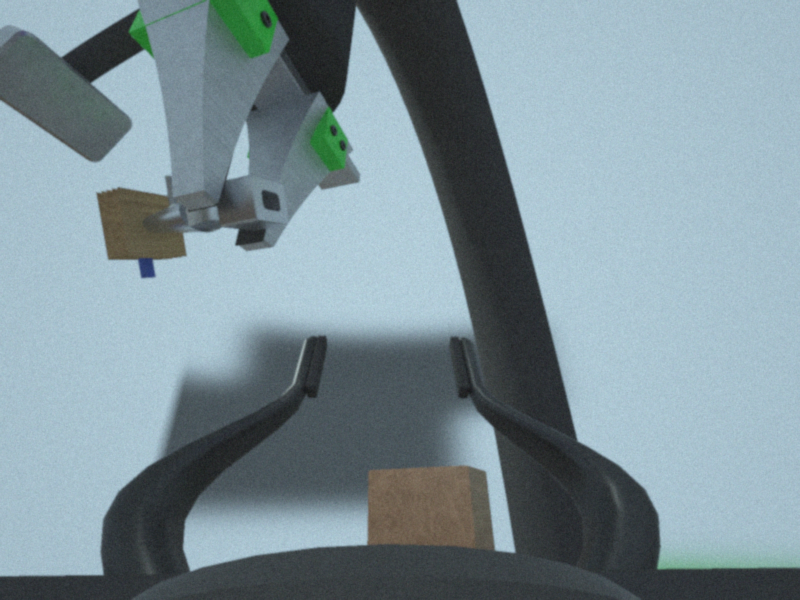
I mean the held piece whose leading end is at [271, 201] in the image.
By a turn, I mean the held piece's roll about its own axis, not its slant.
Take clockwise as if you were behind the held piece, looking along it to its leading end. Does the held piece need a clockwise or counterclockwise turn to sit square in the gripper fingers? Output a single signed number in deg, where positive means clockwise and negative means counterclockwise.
-28
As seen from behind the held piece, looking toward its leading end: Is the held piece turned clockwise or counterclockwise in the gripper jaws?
clockwise
